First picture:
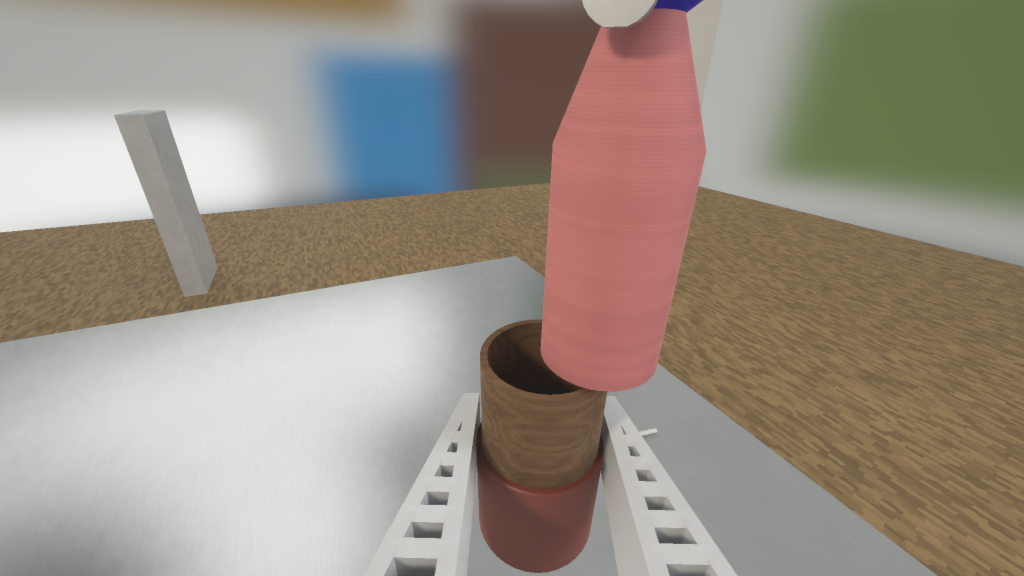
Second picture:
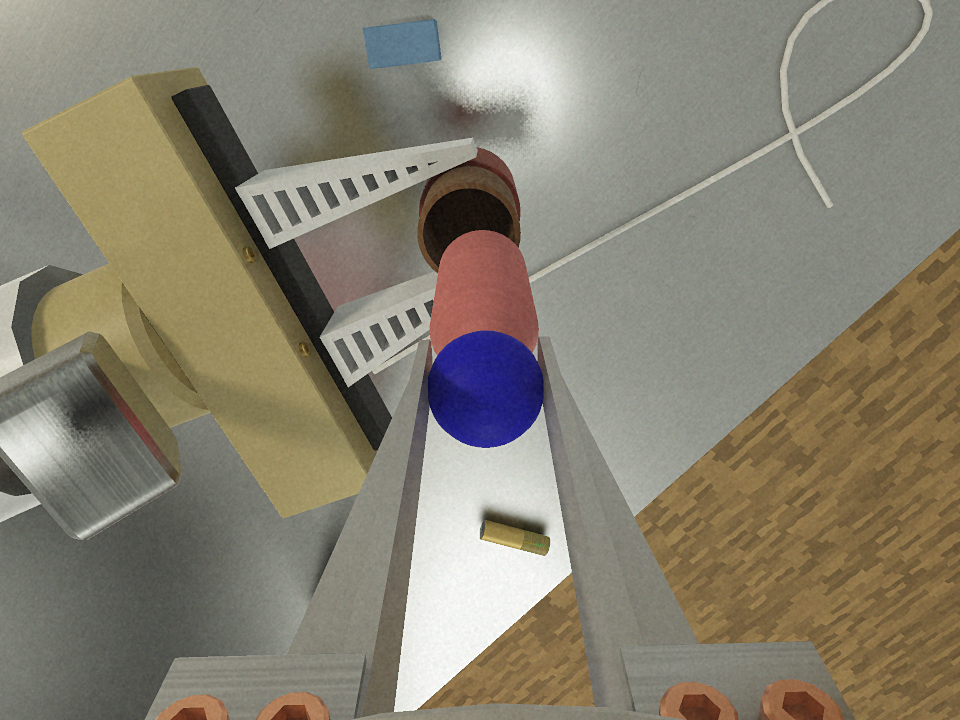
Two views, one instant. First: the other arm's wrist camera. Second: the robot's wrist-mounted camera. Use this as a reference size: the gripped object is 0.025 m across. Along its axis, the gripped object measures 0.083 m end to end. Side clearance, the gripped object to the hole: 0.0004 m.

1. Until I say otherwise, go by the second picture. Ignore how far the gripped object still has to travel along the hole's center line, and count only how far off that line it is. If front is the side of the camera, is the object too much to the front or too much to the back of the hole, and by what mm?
Too much to the back, 10.7 mm.
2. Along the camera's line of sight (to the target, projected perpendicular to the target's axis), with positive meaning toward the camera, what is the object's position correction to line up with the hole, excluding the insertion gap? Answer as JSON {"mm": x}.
{"mm": 10.7}
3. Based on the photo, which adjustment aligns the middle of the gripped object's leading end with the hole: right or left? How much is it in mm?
3.8 mm left
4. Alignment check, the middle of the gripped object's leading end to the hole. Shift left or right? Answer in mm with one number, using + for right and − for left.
-3.8
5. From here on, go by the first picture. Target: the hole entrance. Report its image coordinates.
(545, 354)
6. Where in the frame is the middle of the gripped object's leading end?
(597, 353)
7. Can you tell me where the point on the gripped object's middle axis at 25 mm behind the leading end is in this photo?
(612, 247)
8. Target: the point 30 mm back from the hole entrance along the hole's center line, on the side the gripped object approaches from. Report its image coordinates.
(553, 224)
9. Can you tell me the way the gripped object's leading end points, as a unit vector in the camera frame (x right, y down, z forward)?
[-0.02, 0.88, 0.47]
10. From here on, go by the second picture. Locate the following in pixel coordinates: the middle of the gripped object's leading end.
(482, 272)
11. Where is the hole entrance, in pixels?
(469, 234)
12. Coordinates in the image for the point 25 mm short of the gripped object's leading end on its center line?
(483, 303)
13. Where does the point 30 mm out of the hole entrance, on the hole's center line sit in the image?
(467, 267)
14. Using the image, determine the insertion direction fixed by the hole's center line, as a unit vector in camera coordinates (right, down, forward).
[-0.01, -0.43, 0.90]
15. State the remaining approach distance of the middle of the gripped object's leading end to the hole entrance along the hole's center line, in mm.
0.9 mm
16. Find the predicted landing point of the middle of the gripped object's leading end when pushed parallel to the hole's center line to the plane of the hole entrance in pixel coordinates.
(482, 271)
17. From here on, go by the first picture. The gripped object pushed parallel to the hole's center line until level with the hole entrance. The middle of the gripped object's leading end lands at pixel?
(596, 357)
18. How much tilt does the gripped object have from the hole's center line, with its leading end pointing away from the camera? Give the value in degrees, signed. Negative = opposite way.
0
